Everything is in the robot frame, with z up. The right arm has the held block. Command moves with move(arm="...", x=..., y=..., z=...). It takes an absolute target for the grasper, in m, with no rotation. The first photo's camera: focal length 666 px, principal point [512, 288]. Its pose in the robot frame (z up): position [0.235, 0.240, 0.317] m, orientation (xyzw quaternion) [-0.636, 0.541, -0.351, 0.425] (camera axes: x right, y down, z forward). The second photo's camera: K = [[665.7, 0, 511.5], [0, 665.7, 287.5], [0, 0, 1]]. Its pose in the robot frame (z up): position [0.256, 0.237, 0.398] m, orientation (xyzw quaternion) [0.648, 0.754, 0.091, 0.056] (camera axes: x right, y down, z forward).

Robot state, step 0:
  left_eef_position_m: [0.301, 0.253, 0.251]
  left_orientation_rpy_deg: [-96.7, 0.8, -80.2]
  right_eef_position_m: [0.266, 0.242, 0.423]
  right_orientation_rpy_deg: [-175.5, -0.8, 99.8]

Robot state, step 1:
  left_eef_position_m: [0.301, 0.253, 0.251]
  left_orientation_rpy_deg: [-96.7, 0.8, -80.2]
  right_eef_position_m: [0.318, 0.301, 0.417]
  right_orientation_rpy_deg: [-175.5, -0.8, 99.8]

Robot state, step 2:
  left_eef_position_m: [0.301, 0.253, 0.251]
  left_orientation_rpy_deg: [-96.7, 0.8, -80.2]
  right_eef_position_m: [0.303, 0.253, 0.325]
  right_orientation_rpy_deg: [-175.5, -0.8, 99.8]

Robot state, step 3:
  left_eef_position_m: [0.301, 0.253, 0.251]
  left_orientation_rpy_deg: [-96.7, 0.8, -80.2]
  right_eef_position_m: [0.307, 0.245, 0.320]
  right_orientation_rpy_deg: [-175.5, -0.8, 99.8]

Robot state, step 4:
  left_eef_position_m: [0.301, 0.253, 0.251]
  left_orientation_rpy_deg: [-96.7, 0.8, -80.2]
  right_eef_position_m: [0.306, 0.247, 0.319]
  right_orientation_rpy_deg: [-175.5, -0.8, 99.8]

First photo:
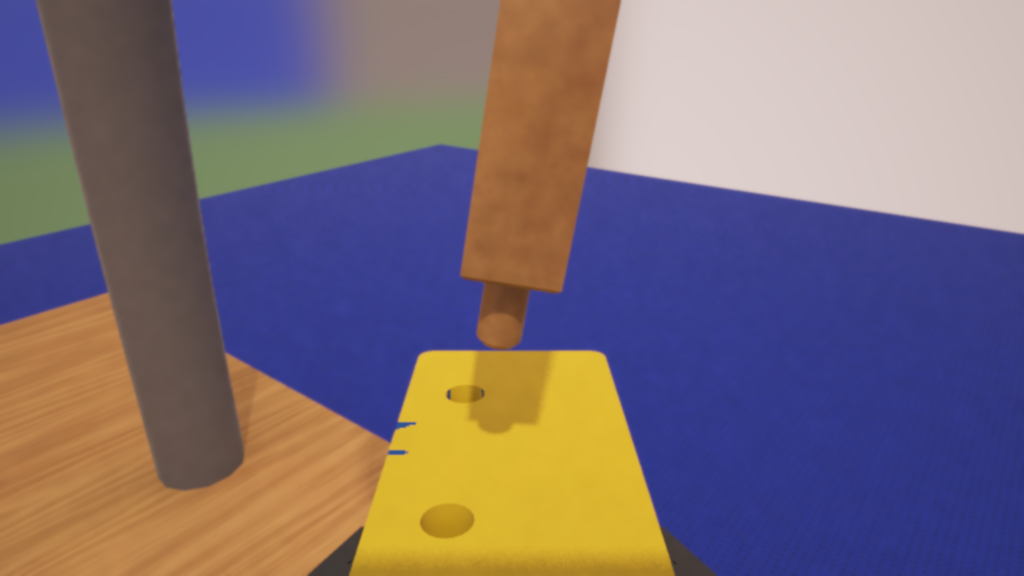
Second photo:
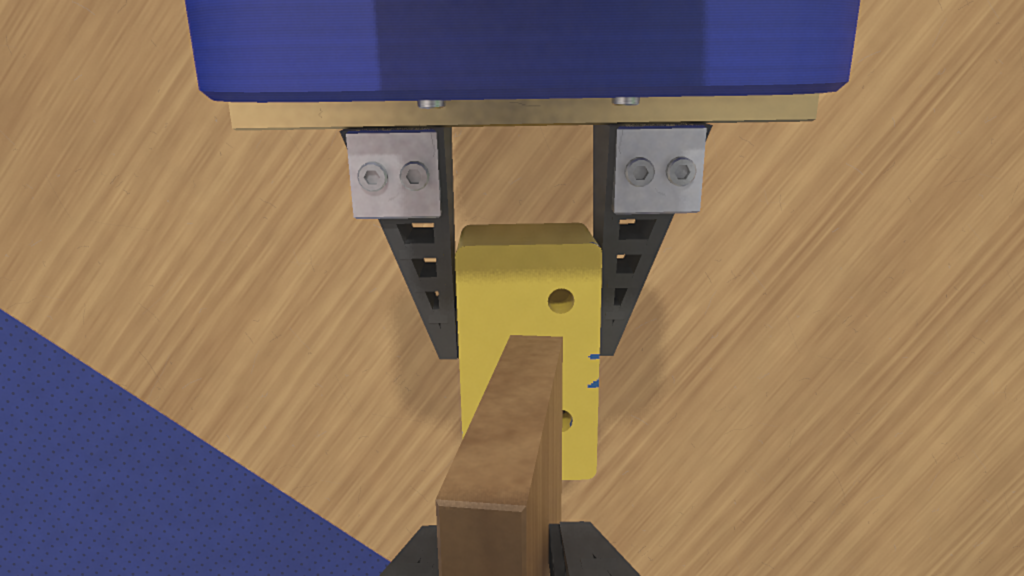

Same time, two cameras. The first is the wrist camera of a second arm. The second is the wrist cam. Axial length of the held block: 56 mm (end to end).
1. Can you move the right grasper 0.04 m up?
move(arm="right", x=0.306, y=0.247, z=0.359)
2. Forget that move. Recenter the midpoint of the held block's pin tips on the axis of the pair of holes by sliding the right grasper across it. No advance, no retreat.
move(arm="right", x=0.302, y=0.251, z=0.319)
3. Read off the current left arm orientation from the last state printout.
[-96.7, 0.8, -80.2]
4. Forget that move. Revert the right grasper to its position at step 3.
move(arm="right", x=0.307, y=0.245, z=0.320)
